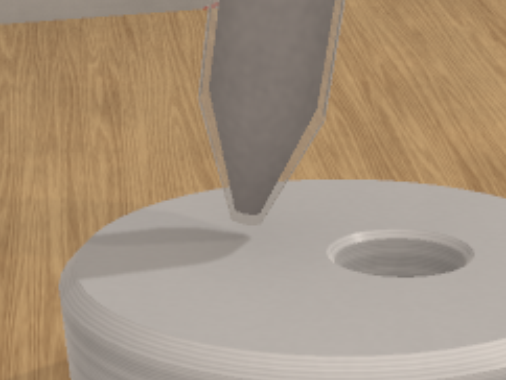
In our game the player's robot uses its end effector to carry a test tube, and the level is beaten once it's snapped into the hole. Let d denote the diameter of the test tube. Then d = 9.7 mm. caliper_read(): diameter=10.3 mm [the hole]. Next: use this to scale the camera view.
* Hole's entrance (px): [400, 251]
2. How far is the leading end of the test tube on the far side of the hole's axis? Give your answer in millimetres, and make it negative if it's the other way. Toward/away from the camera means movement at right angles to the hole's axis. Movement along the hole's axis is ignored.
+3.7
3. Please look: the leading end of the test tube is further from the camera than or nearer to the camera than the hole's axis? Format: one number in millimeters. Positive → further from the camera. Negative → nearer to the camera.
+3.7
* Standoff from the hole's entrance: 1.4 mm
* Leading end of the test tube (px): [246, 220]
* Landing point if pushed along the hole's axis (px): [246, 237]
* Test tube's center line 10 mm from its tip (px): [264, 91]
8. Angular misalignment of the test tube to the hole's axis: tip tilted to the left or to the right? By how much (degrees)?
10° left
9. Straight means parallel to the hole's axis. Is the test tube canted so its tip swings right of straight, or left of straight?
Left
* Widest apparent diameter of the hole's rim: 132 px
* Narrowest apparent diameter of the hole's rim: 43 px
